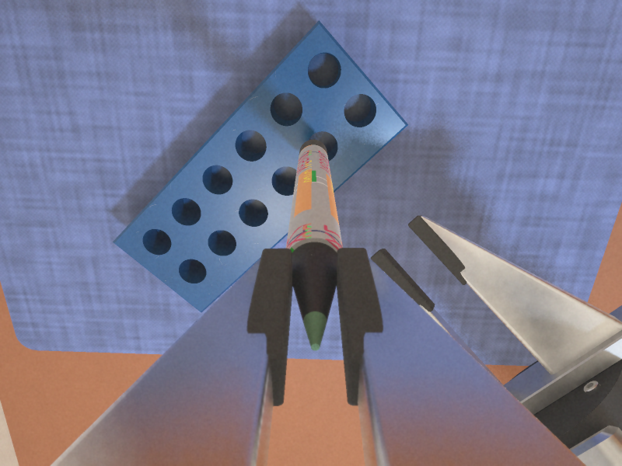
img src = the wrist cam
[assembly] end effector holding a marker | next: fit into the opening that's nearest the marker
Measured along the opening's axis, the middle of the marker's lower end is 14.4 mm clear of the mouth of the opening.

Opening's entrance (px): (322, 147)
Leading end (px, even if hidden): (313, 153)
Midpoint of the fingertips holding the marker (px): (314, 268)
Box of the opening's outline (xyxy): [306, 131, 337, 162]
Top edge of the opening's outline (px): (322, 131)
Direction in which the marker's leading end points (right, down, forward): [0.00, -0.38, 0.92]
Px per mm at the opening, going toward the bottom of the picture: 1.9
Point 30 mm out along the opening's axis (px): (323, 159)
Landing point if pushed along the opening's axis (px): (313, 147)
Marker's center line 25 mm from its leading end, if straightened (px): (313, 164)
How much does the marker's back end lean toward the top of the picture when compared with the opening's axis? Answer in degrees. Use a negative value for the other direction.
0
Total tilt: 0 degrees
